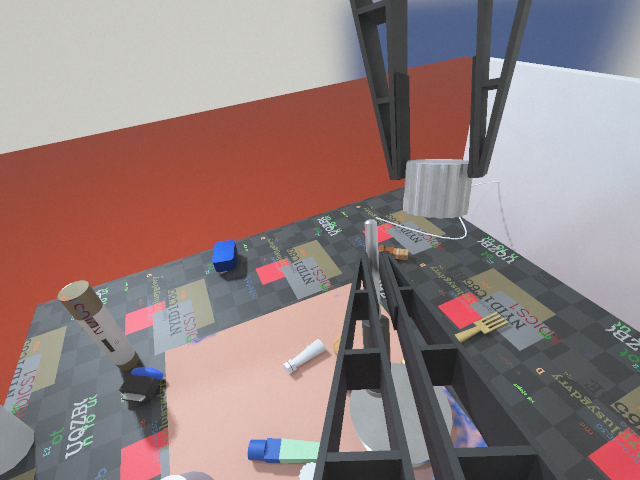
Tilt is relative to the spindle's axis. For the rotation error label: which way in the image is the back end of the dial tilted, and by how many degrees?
Right, 5°

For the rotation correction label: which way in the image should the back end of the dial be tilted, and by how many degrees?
Left, 5°

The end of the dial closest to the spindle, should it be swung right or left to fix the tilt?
It should be swung right.

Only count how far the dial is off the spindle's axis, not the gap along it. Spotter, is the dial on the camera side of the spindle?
Yes

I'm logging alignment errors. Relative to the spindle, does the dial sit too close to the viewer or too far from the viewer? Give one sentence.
It sits too close to the viewer.

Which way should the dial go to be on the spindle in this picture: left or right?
left

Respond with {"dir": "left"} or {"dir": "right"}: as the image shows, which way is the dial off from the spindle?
{"dir": "right"}
